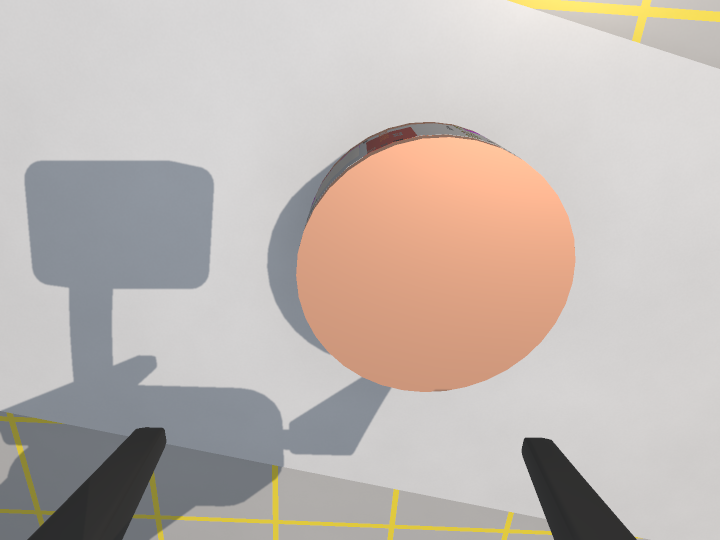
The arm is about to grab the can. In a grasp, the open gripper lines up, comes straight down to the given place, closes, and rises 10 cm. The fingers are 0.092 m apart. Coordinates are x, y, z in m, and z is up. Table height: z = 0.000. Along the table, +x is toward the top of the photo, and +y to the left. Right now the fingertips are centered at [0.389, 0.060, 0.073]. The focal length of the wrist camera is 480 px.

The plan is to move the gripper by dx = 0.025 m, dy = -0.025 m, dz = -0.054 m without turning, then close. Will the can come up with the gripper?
Yes
